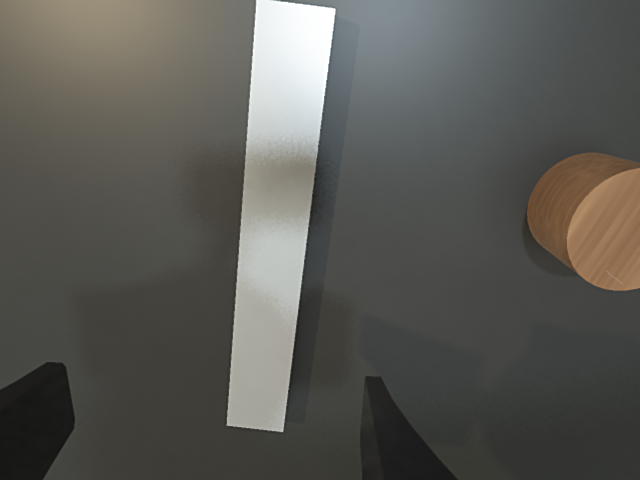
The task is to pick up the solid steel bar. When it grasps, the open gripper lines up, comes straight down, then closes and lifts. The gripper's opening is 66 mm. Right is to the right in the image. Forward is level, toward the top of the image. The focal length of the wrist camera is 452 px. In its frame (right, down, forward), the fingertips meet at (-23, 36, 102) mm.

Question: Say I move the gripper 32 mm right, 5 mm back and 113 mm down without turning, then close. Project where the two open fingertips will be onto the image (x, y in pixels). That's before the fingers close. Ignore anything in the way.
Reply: (273, 245) and (415, 251)

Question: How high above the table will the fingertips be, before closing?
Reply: 6 mm

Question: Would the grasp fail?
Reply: Yes

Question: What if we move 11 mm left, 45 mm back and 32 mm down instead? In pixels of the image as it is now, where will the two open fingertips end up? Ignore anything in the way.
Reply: (114, 443) and (316, 452)

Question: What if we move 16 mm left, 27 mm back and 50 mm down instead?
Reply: (116, 365) and (303, 373)
